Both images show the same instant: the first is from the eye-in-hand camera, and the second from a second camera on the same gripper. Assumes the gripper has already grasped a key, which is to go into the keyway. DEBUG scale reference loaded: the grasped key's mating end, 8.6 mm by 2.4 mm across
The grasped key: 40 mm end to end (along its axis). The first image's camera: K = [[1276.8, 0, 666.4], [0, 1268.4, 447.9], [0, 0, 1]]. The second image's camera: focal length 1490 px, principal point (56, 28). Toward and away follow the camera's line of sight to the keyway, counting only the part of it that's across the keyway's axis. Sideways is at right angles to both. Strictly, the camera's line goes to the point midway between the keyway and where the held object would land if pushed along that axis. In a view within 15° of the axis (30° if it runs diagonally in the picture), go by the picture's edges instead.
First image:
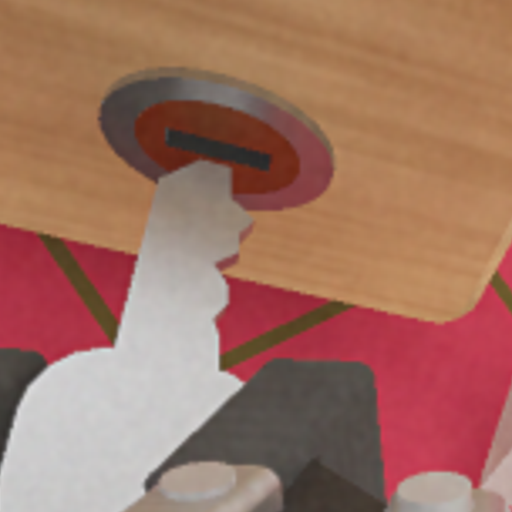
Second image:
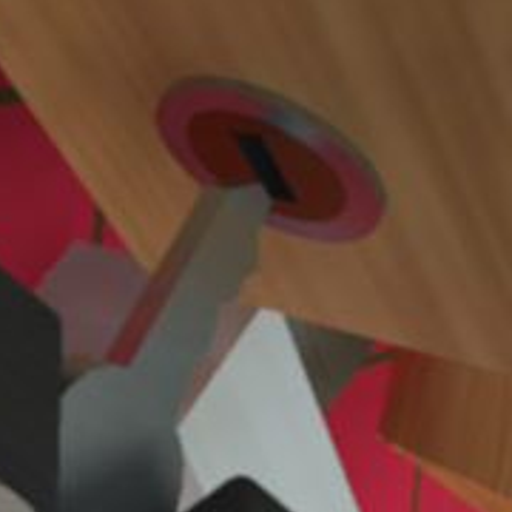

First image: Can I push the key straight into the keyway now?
Yes. It's lined up and straight, so push it straight in.
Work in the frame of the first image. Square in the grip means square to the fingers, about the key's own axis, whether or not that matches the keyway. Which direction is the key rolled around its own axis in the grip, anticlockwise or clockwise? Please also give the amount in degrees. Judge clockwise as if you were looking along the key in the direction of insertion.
Clockwise, 25°
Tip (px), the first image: (215, 170)
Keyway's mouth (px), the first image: (218, 149)
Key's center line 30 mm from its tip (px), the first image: (141, 477)
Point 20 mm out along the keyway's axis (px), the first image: (172, 344)
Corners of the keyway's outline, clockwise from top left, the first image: (165, 126), (272, 154), (268, 171), (164, 145)
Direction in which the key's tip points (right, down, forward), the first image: [0.07, -0.93, 0.37]
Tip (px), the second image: (254, 190)
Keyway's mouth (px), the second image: (264, 167)
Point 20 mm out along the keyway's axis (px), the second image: (150, 370)
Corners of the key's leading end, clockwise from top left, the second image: (236, 177), (261, 183), (272, 202), (247, 196)
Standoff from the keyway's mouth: 2.3 mm
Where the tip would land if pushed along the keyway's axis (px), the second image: (266, 168)
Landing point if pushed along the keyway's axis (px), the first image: (220, 149)
